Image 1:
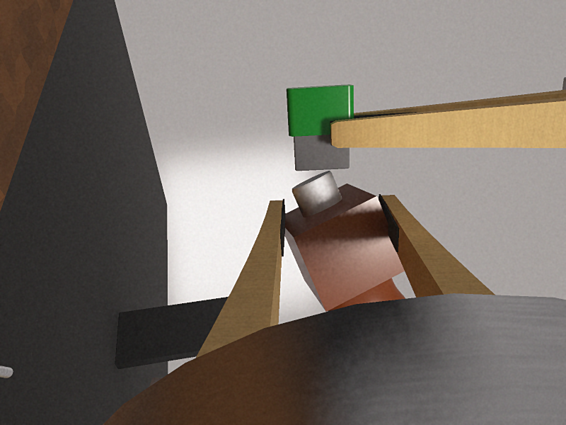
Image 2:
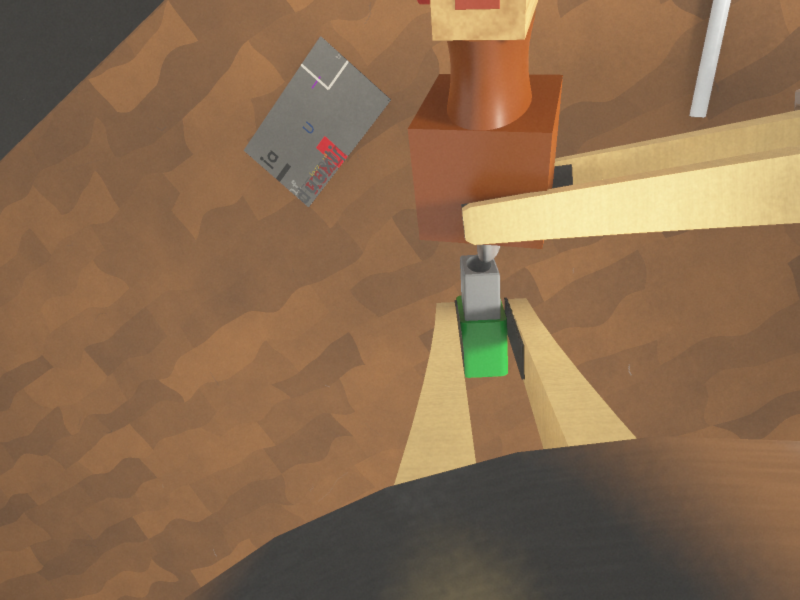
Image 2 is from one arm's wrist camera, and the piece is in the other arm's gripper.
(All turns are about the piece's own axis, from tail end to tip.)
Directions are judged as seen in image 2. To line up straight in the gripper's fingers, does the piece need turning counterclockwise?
yes

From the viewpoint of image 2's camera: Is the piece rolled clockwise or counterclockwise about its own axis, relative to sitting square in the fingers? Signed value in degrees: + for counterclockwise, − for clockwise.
-14
